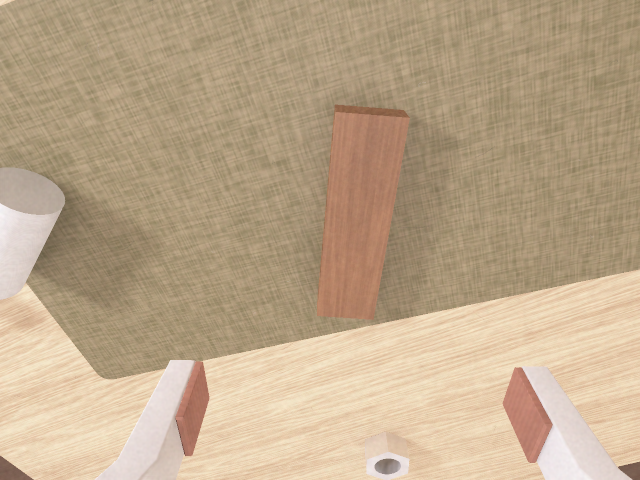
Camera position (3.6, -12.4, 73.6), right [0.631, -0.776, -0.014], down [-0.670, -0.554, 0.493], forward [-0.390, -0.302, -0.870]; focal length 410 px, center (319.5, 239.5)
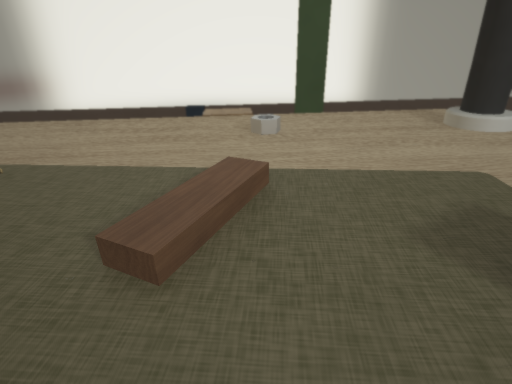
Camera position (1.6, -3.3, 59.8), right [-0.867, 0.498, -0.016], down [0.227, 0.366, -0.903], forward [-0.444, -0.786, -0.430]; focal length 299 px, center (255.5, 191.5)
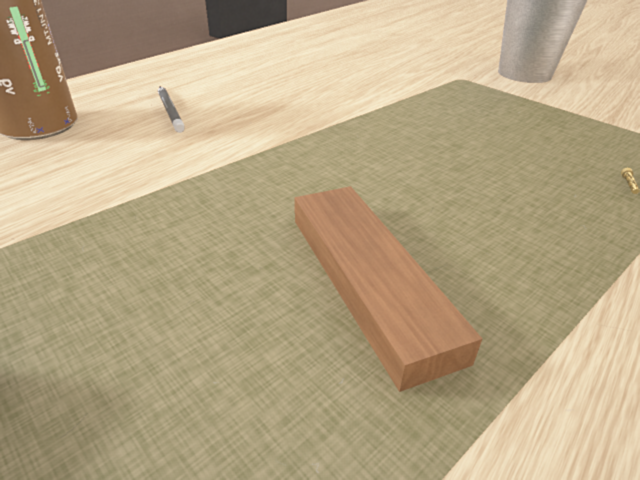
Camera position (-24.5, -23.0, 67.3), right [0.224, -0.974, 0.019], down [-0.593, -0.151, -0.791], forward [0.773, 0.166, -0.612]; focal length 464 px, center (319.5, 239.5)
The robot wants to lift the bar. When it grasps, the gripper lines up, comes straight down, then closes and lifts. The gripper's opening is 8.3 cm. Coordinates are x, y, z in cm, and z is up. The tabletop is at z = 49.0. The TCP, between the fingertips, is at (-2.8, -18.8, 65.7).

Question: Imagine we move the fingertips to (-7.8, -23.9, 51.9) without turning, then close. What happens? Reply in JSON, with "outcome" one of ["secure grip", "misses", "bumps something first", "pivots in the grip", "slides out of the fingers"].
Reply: {"outcome": "misses"}
